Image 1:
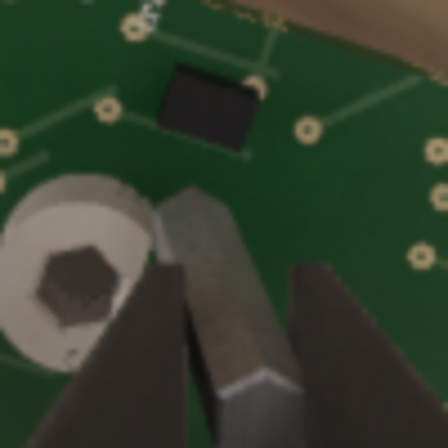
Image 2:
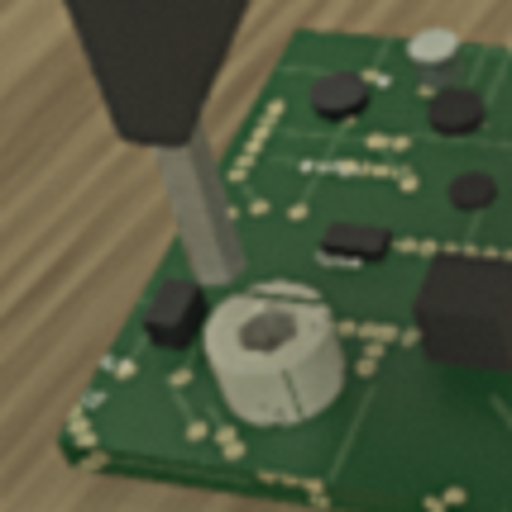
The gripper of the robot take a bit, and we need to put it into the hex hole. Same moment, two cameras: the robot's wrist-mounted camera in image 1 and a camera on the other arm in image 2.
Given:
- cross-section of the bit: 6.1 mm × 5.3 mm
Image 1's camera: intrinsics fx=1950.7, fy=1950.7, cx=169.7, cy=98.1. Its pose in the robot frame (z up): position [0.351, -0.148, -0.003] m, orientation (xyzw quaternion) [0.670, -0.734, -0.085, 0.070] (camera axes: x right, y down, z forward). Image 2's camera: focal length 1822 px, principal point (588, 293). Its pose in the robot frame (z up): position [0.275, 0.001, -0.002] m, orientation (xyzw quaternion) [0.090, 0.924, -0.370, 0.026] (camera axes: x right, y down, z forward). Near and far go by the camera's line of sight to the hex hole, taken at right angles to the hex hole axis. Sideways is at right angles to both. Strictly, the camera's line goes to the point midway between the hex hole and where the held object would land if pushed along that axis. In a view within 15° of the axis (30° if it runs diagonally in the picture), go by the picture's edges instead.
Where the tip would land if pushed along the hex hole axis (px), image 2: (223, 278)
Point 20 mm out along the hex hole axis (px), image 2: (217, 195)
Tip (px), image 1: (190, 224)
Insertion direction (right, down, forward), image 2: [0.12, 0.68, 0.73]

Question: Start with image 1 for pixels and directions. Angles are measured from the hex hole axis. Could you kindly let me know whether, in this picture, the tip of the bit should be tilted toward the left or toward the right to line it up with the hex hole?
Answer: The tip should be tilted toward the right.

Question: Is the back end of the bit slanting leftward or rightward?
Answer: It slants rightward.
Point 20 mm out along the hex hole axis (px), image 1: (62, 385)
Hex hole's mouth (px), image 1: (79, 288)
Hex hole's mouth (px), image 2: (266, 328)

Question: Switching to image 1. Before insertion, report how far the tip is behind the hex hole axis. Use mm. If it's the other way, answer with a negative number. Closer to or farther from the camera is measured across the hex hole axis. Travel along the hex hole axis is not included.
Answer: -6
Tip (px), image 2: (220, 270)
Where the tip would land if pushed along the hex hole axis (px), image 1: (190, 219)
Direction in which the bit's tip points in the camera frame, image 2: [0.11, 0.75, 0.65]
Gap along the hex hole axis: 1 mm
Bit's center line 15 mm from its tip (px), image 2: (185, 162)

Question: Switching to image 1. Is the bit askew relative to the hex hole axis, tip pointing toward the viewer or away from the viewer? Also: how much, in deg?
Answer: Toward, 0.1°
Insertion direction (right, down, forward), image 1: [0.01, -0.22, 0.98]

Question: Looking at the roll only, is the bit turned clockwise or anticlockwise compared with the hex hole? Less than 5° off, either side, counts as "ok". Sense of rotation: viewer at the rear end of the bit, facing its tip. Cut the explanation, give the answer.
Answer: Anticlockwise

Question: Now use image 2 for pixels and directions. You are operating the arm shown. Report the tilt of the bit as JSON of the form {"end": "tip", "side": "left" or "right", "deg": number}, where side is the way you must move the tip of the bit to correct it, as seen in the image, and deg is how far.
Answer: {"end": "tip", "side": "right", "deg": 2.6}

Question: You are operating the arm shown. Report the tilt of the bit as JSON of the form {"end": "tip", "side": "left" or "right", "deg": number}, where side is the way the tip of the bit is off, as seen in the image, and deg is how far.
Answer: {"end": "tip", "side": "left", "deg": 2.6}

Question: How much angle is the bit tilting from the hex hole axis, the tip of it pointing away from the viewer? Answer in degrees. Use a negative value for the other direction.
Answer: -5.7
